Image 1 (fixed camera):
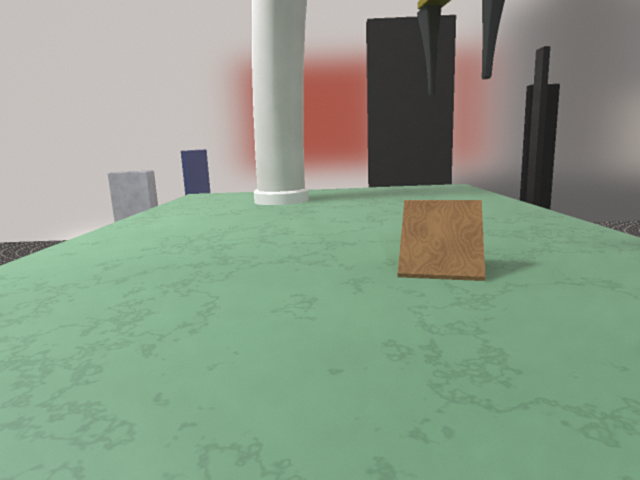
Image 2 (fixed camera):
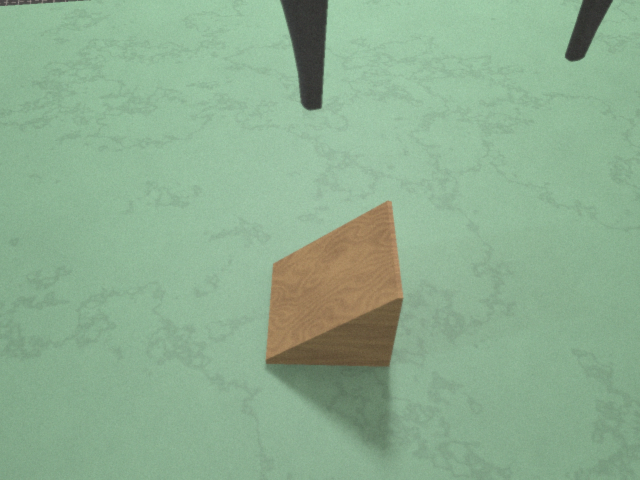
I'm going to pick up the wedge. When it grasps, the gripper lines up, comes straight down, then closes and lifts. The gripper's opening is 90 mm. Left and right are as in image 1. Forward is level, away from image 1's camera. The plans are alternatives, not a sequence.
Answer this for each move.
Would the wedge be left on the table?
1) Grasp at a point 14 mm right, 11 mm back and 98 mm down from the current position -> Yes
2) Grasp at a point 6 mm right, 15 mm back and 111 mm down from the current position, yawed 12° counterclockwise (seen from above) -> Yes
